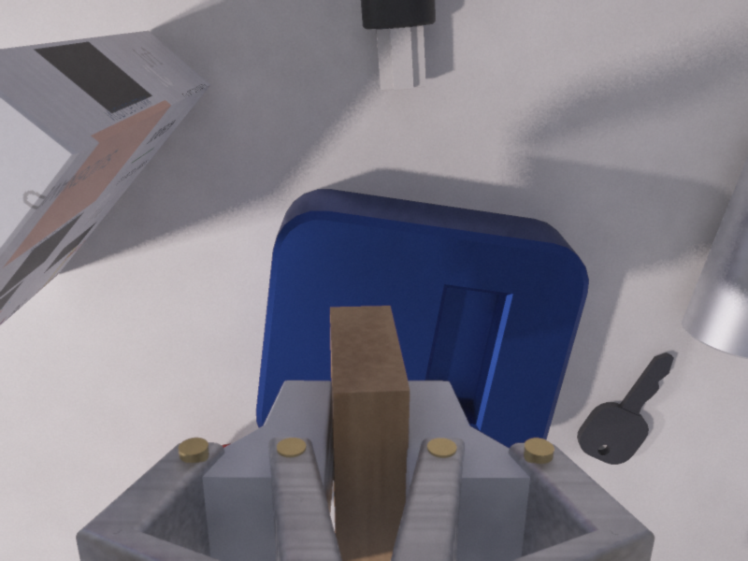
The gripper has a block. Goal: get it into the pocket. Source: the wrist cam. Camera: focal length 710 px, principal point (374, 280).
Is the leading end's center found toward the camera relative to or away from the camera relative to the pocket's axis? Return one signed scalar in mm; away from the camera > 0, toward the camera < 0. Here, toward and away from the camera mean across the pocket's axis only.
-19.9

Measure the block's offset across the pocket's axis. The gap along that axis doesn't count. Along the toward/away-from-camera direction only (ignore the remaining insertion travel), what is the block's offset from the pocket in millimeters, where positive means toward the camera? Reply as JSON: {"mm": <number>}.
{"mm": 19.9}

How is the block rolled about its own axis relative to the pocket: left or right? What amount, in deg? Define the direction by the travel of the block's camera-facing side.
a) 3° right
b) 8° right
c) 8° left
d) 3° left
c

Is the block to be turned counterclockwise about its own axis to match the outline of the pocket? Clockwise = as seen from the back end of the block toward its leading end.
No

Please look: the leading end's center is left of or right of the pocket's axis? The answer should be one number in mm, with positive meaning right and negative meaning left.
-24.9

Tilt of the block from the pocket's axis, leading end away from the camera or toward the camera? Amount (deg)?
Toward, 1°
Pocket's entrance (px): (462, 360)
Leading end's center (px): (360, 385)
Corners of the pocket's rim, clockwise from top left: (447, 288), (507, 297), (476, 426), (421, 419)
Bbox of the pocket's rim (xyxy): [421, 288, 507, 426]
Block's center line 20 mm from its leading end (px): (366, 440)
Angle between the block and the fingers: 4°
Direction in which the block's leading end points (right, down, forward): [-0.07, -0.37, 0.93]
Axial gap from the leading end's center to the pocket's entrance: 41.8 mm
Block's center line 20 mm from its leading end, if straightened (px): (359, 440)
